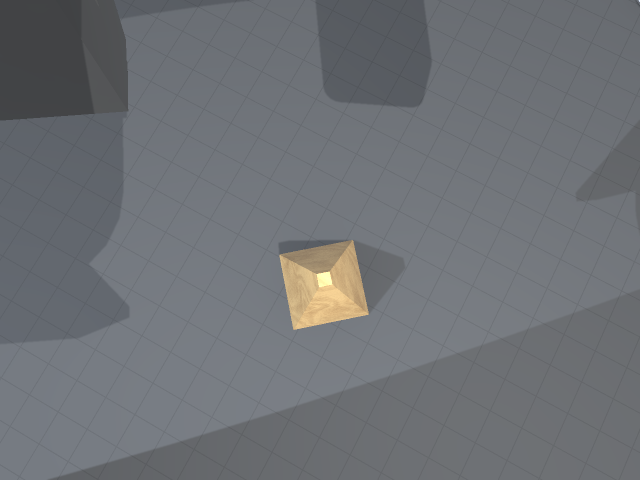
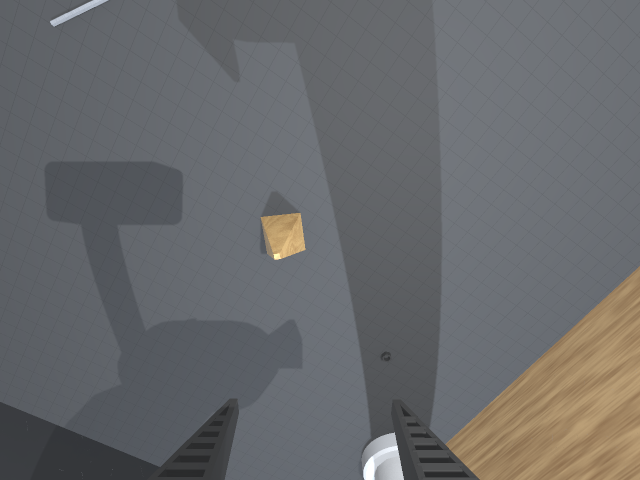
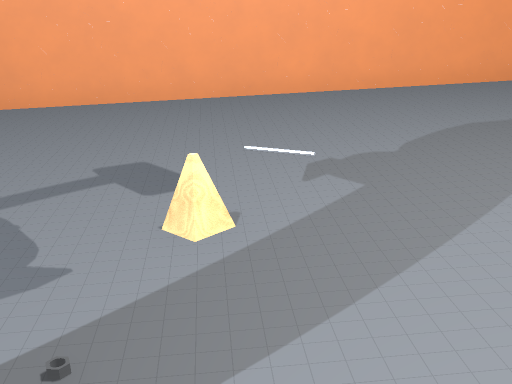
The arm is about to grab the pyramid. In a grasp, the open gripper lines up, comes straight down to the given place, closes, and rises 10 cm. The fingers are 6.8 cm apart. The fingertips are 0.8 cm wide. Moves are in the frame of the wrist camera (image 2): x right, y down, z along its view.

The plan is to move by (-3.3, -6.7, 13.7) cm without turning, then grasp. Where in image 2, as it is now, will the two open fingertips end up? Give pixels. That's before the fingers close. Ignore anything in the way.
(237, 247) and (318, 248)

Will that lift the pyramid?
Yes

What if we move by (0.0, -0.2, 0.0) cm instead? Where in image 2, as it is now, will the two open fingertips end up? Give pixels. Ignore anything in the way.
(239, 400) and (392, 400)

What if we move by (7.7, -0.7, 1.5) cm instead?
(403, 376) and (542, 377)

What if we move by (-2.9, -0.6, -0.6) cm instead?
(167, 398) and (327, 399)

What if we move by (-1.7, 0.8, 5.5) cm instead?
(232, 375) and (344, 375)
